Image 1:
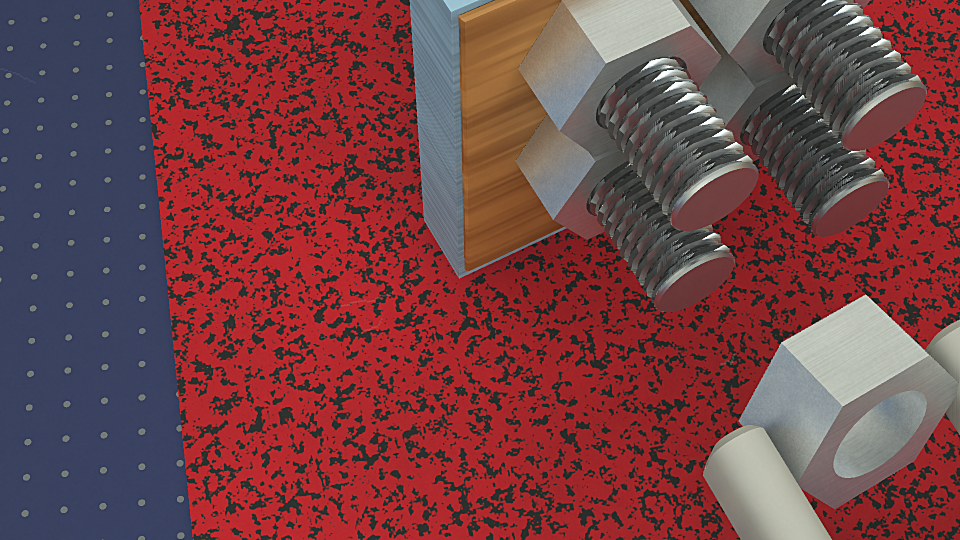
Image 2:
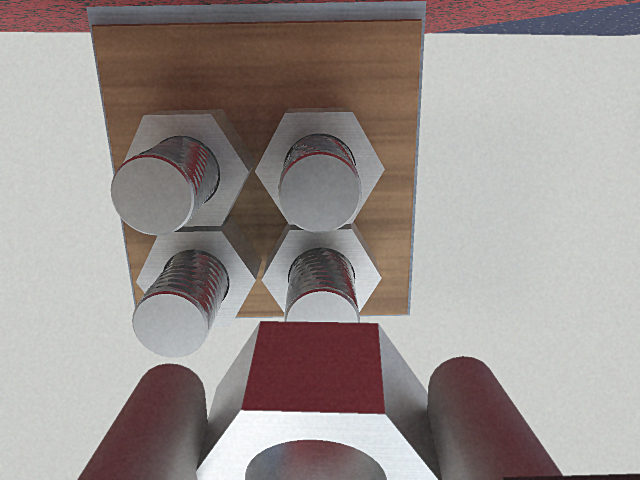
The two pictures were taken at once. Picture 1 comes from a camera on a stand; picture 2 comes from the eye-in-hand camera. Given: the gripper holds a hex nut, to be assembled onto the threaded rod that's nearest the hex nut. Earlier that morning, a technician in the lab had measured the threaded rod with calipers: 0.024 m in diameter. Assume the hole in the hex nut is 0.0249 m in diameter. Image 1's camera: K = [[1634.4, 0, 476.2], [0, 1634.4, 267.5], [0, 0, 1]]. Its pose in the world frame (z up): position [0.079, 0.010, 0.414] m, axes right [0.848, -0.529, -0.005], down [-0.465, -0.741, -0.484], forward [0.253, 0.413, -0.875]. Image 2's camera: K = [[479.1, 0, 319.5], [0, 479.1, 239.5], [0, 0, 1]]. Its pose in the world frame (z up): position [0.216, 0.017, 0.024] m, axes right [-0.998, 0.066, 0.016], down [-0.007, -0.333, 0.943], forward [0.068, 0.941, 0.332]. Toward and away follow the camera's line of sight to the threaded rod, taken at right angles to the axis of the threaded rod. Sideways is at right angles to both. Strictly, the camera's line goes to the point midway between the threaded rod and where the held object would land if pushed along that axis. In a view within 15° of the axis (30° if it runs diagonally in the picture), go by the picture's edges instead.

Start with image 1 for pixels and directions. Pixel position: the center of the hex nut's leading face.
(819, 372)
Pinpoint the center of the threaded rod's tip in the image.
(716, 200)
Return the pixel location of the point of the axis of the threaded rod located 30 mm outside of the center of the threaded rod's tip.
(789, 303)
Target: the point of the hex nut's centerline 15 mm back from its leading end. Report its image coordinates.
(864, 418)
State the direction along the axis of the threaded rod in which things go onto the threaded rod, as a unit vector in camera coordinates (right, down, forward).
[-0.47, -0.77, 0.43]
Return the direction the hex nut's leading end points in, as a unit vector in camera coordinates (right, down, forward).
[-0.50, -0.61, 0.61]
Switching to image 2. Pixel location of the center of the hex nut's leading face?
(321, 388)
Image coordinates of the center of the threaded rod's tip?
(322, 323)
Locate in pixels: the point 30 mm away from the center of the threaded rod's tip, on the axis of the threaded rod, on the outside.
(323, 384)
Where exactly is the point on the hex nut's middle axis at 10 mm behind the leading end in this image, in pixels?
(318, 430)
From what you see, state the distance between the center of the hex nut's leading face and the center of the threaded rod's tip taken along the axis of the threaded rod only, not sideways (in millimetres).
44.1
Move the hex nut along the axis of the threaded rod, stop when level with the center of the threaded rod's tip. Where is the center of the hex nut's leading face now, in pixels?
(320, 296)
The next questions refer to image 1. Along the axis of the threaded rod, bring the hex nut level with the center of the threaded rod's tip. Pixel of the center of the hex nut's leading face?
(713, 220)
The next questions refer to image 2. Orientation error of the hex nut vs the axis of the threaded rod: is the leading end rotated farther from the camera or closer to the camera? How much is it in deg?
14° closer
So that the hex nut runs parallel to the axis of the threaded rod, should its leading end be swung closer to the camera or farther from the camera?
farther
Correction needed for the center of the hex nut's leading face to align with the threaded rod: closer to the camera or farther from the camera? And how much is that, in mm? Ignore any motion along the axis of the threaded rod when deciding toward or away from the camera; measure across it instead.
9.4 mm farther
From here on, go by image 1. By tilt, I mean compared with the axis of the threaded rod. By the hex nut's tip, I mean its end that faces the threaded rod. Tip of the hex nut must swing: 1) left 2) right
2
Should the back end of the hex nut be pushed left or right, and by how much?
Left, 8°
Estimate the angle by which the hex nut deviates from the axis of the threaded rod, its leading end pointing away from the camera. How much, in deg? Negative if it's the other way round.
+12
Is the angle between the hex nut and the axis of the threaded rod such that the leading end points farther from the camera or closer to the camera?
farther
